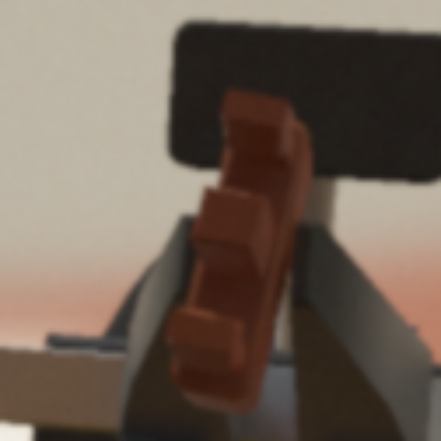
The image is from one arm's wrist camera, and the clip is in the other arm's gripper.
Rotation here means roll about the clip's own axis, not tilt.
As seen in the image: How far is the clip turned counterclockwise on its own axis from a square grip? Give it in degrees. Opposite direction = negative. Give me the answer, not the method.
-8
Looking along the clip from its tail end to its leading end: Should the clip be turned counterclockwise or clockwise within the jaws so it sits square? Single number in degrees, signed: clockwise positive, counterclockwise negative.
+8
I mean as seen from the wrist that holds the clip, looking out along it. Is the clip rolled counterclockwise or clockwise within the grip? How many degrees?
Counterclockwise, 8 deg
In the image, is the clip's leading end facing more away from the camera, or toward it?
Toward
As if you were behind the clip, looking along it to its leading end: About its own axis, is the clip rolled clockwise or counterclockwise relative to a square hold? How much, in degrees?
Counterclockwise, 8 deg
